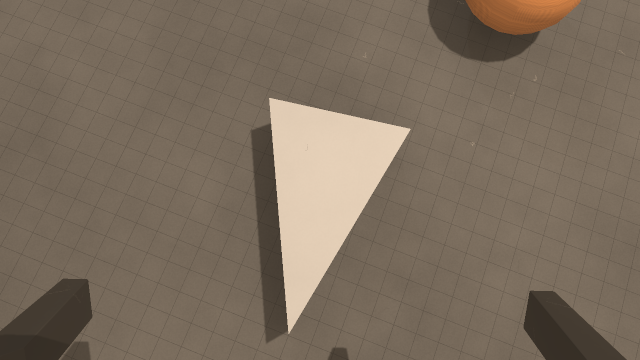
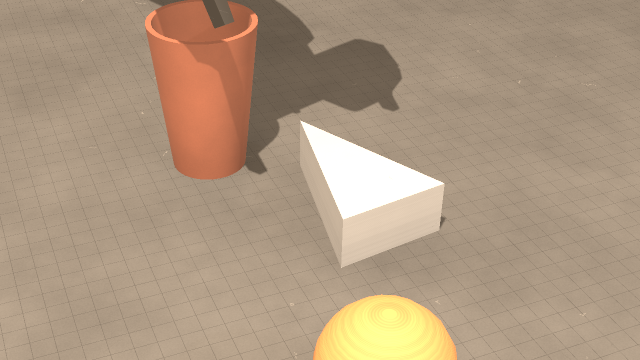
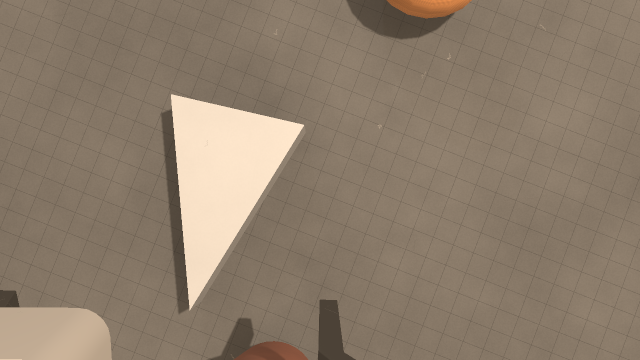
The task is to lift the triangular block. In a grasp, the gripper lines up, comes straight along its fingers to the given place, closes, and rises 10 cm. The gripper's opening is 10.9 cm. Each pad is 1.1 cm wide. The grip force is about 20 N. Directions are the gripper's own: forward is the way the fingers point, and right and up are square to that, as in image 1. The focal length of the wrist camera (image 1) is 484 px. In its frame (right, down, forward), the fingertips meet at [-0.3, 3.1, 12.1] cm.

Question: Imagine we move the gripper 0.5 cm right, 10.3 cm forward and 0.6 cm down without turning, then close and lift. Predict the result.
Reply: It's held firmly, and lifts cleanly.

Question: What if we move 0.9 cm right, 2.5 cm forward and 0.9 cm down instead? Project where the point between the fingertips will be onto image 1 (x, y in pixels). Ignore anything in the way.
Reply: [340, 289]

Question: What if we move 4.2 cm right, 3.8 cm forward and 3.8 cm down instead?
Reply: [429, 346]

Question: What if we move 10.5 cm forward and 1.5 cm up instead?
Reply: [314, 149]
